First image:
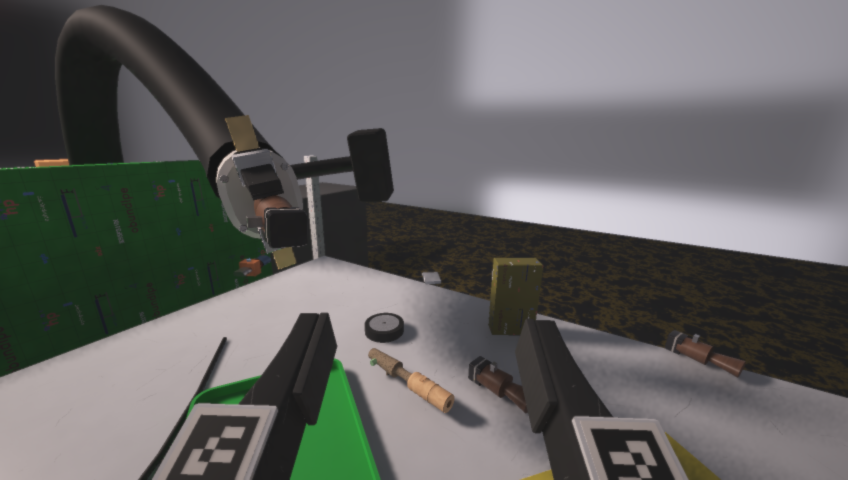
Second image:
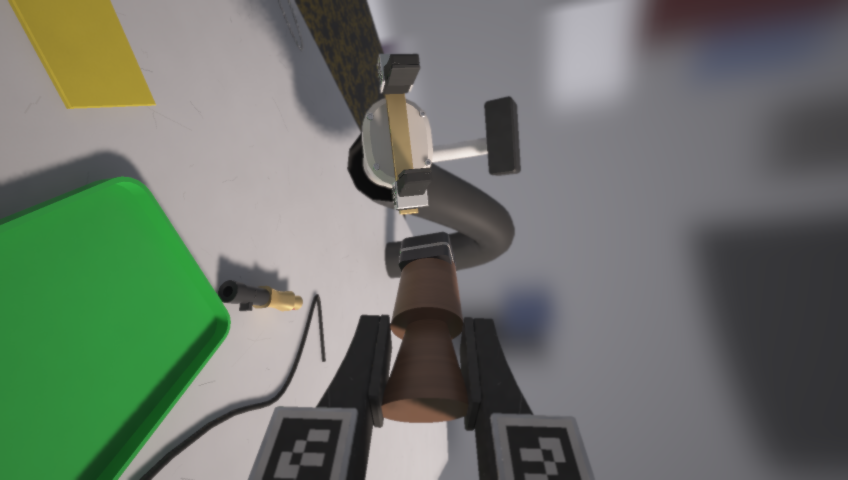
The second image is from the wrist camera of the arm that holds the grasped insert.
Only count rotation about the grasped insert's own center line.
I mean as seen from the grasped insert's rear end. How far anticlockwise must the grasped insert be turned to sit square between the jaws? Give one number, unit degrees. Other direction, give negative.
-15
